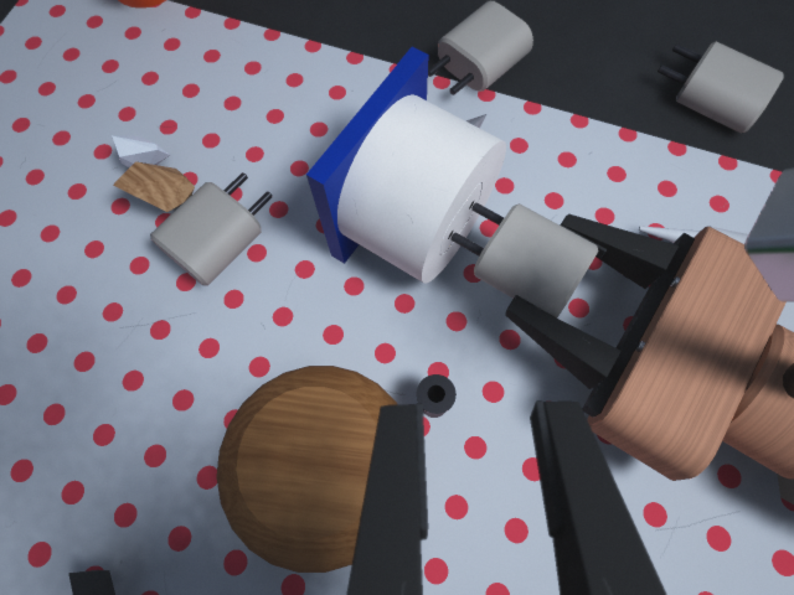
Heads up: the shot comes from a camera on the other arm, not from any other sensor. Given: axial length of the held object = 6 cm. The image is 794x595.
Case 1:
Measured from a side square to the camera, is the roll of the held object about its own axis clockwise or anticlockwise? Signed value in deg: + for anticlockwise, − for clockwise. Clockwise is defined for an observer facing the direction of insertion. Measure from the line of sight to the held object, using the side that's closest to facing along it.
-27
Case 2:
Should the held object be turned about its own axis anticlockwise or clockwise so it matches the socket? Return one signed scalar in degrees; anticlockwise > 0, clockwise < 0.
0
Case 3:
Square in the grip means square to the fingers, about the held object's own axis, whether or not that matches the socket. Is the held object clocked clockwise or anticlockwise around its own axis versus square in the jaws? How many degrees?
0°
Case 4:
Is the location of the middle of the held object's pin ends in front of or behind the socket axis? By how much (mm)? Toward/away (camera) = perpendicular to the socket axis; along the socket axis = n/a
Can't tell exactly from this view: probably between 9.0 mm in front and 5.0 mm behind. I'd look again from closer, or from another side.
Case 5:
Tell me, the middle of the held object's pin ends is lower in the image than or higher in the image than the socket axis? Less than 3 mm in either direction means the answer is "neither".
neither
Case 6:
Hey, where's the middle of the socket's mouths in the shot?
(461, 219)
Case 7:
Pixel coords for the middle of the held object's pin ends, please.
(463, 220)
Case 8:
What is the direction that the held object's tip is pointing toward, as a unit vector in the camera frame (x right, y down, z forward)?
[-0.83, -0.51, 0.21]
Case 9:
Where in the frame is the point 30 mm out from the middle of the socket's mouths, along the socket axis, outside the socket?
(516, 250)
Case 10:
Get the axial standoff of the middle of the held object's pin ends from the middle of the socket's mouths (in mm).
1.1 mm
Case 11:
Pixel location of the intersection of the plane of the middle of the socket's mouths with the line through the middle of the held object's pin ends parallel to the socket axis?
(461, 219)
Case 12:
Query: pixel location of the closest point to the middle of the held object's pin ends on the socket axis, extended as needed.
(463, 220)
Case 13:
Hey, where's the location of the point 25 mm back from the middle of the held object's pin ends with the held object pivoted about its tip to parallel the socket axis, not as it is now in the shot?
(509, 246)
